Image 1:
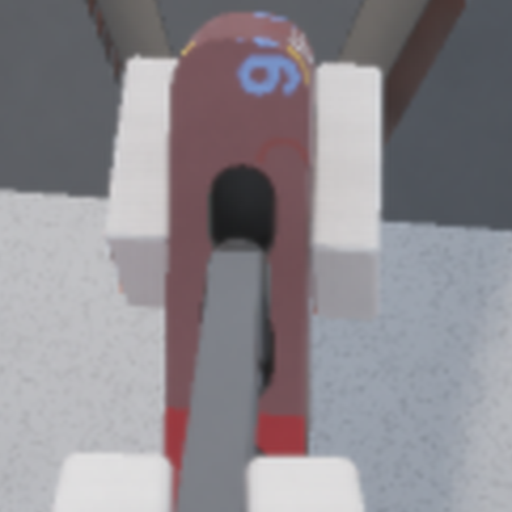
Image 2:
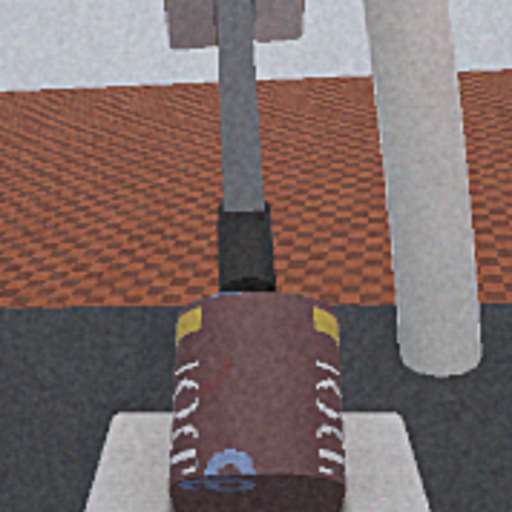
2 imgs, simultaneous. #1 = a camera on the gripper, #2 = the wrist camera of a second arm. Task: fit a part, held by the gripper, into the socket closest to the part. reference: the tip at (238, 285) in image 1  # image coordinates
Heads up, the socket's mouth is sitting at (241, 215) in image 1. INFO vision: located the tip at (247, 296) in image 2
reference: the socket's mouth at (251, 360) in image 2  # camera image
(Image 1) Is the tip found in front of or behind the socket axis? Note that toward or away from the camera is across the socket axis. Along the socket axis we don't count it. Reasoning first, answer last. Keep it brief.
Image 1: tip at (238, 285), socket at (241, 215)
Image 2: tip at (247, 296), socket at (251, 360)
Let g be the gap along the axis, d the offset away from image 1's camera, and s the offset to the right in image 1
s ≈ 1.8 mm
In image 1 it looks 7.1 mm out along the axis: 0.31 g + 0.95 d - 0.01 s = 7.1
In image 2 it looks 7.3 mm out along the axis: 0.95 g - 0.29 d - 0.08 s = 7.3
Solving: g = 9.2 mm, d = 4.5 mm
Answer: behind
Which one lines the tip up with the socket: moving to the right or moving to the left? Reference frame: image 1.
left
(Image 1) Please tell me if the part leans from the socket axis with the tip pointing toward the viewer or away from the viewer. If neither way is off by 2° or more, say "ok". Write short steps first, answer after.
If it were straight, the part would be seen about 20° from end-on
It's seen about 24° from end-on
Its tail end leans 24 - 20 = 4° away from the viewer, so its tip points toward the viewer
Answer: toward
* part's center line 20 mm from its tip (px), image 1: (230, 373)
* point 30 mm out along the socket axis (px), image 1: (213, 312)
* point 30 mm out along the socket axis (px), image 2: (252, 126)
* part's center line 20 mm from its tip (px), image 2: (240, 155)
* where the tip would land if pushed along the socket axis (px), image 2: (247, 374)
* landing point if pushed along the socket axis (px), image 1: (246, 256)
